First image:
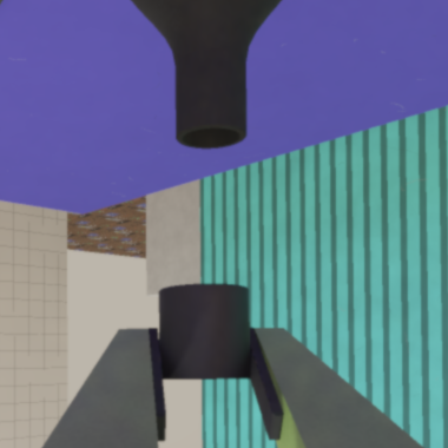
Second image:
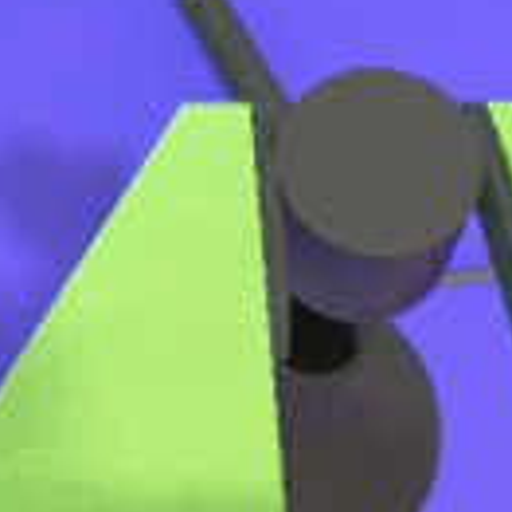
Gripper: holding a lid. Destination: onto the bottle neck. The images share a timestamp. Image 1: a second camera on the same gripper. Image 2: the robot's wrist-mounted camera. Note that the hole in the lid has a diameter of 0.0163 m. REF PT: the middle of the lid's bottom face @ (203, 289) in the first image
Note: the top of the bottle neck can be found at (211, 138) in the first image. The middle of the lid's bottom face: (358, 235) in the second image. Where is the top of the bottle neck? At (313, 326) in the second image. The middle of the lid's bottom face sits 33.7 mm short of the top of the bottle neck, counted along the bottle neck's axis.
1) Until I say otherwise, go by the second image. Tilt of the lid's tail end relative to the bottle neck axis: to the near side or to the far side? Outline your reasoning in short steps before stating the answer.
If it were straight, the lid would be seen about 24° from end-on
It's seen about 22° from end-on
Its tail end leans 24 - 22 = 2° to the near side, so its leading end points to the far side
Final answer: near side

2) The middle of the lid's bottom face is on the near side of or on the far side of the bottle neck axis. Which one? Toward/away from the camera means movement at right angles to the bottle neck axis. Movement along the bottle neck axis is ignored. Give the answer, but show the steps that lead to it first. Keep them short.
The second image: leading end at (358, 235), bottle neck at (313, 326)
The first image: leading end at (203, 289), bottle neck at (211, 138)
Let g be the gap along the axis, d the offset away from the second image's camera, and s the offset to the right in the second image
s ≈ 2.7 mm
In the second image it looks 10.2 mm out along the axis: 0.35 g + 0.94 d - 0.02 s = 10.2
In the first image it looks 31.2 mm out along the axis: 0.95 g + 0.29 d - 0.12 s = 31.2
Solving: g = 33.7 mm, d = -1.6 mm
Final answer: near side

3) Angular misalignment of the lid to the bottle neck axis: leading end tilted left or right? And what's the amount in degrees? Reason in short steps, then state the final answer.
Leading end at (358, 235)
10 mm back along its center line: (369, 197)
If it were straight, that would be at (368, 194)
The difference has a component of 1.0 px right
At about 10.17 px/mm, that's 1.0 / 10.17 = 0.1 mm
Its tail end leans asin(0.1 / 10) = 1° that way, so its leading end points left
Final answer: 1° left
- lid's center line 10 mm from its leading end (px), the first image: (204, 335)
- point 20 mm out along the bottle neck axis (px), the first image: (211, 228)
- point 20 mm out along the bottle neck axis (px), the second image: (326, 265)
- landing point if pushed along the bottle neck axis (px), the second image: (332, 343)
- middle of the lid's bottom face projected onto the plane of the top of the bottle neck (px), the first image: (202, 134)

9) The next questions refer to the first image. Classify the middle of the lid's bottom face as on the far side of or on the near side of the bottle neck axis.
near side

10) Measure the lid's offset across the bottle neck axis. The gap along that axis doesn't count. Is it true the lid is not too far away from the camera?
Yes
